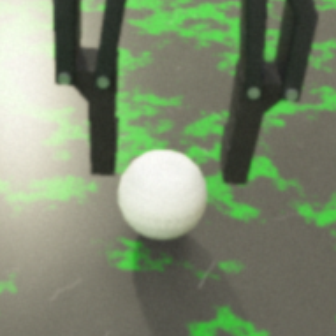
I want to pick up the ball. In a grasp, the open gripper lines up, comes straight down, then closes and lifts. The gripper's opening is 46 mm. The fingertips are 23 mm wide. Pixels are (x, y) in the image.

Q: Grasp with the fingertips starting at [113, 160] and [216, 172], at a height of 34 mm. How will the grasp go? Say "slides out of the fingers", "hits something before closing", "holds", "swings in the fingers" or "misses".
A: slides out of the fingers
